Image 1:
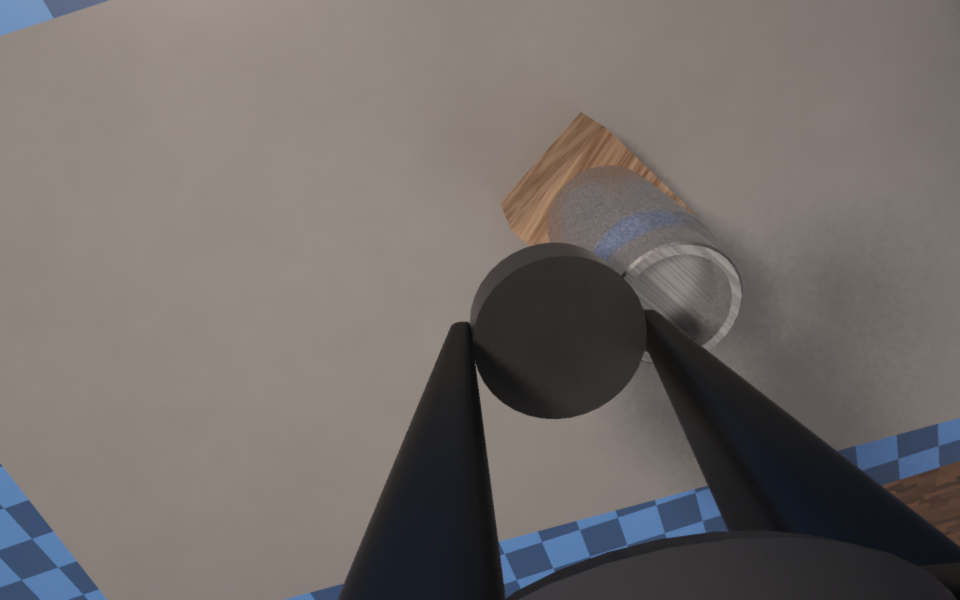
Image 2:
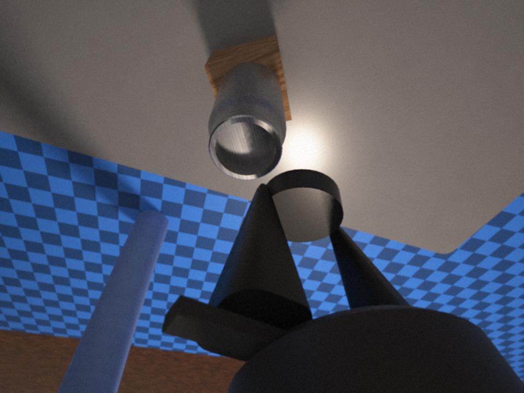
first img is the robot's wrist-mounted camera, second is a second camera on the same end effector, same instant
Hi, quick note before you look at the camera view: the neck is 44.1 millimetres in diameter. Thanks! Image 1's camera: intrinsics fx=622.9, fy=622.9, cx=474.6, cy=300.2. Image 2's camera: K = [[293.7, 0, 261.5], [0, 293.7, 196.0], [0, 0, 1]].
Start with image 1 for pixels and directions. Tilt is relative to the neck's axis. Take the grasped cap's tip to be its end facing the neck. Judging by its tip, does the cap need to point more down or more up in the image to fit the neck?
up

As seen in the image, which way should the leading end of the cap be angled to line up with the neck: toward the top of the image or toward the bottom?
top

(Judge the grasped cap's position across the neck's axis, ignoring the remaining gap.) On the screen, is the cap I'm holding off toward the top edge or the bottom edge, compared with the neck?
top

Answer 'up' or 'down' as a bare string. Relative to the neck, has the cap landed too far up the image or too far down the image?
up
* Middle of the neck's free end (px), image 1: (676, 307)
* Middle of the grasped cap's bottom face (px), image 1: (550, 321)
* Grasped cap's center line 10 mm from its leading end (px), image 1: (556, 333)
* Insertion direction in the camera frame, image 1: [-0.07, -0.42, 0.91]
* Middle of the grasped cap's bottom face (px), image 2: (300, 198)
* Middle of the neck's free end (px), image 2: (245, 150)
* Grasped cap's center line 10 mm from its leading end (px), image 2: (300, 210)
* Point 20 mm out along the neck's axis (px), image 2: (243, 169)
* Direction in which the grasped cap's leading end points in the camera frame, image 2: [0.06, -0.70, 0.71]
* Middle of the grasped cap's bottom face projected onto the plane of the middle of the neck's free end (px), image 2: (298, 187)
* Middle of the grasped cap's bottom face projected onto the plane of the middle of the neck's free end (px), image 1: (543, 304)
